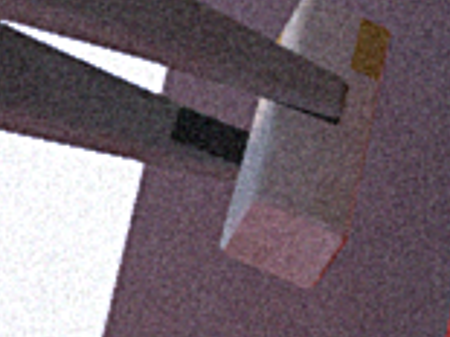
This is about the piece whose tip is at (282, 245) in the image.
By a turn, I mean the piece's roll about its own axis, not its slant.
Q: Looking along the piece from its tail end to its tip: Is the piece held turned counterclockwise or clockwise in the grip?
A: counterclockwise
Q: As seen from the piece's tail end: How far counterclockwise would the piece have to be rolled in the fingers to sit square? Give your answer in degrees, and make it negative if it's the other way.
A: -5
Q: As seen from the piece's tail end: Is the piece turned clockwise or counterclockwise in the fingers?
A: counterclockwise
